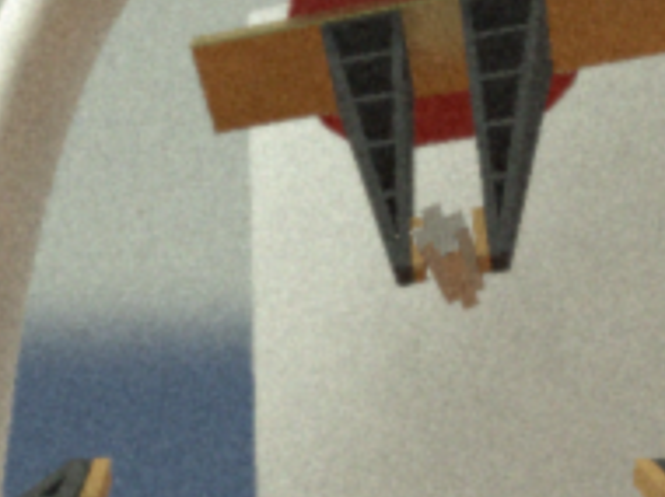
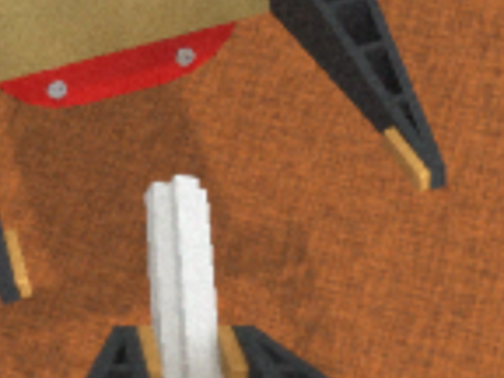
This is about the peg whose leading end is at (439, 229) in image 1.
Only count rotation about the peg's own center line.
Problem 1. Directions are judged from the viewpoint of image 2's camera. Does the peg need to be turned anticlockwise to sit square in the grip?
yes
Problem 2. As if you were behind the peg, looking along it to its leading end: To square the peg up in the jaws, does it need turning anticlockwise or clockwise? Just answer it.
anticlockwise
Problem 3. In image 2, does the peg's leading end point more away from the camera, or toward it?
away
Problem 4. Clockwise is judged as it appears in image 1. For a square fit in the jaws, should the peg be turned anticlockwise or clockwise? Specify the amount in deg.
clockwise, 17°
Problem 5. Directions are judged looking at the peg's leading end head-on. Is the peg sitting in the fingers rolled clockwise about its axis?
no
